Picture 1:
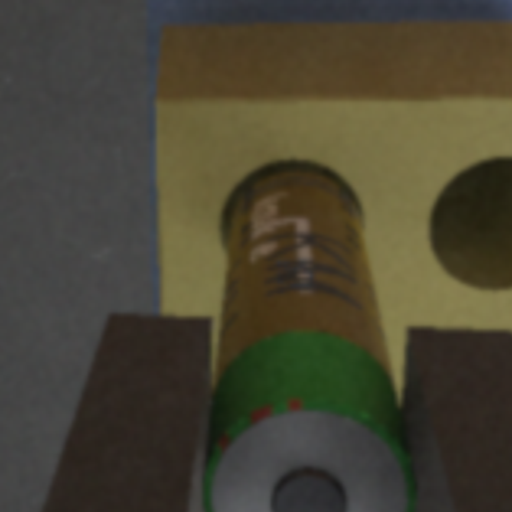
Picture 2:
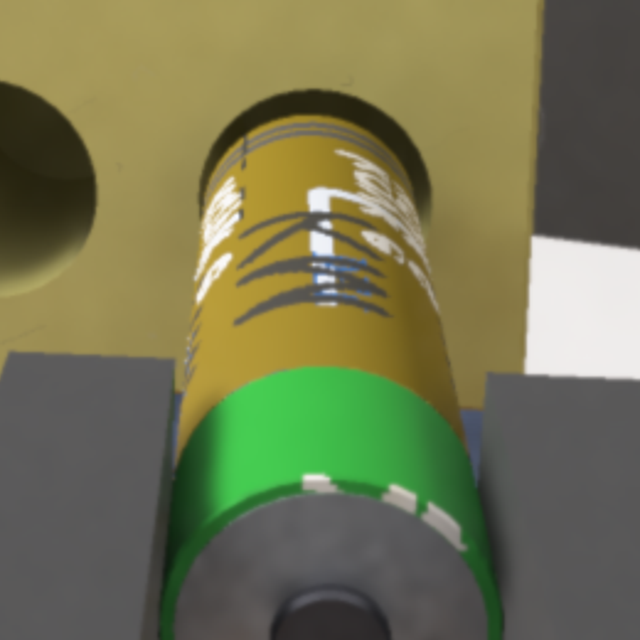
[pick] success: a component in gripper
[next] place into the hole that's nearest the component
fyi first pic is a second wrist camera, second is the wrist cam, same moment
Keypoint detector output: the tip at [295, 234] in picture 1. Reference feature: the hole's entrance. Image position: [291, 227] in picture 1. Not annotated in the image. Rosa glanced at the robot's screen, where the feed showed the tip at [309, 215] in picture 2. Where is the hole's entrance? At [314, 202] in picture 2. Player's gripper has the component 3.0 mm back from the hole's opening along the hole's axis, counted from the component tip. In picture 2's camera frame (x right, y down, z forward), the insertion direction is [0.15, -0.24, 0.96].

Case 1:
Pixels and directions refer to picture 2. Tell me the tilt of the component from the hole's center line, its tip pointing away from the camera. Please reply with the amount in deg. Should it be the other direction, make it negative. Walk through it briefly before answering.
Tip at [309, 215]
50 mm back along its center line: [323, 496]
If it were straight, that would be at [259, 463]
The difference has a component of 20.3 px further from the camera
At about 15.17 px/mm, that's 20.3 / 15.17 = 1.3 mm
Its back end leans asin(1.3 / 50) = 1° that way, so its tip points nearer to the camera
Answer: -1
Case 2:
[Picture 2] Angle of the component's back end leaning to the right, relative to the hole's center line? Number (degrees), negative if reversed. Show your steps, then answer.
Tip at [309, 215]
50 mm back along its center line: [323, 496]
If it were straight, that would be at [259, 463]
The difference has a component of 68.7 px to the right
At about 16.68 px/mm, that's 68.7 / 16.68 = 4.1 mm
Its back end leans asin(4.1 / 50) = 5° that way, so its tip points to the left
Answer: 5
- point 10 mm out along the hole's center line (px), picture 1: [298, 255]
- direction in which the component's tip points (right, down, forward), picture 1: [0.07, -0.28, 0.96]
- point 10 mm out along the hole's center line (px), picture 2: [307, 237]
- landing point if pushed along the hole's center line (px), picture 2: [311, 205]
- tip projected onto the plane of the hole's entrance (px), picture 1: [293, 225]
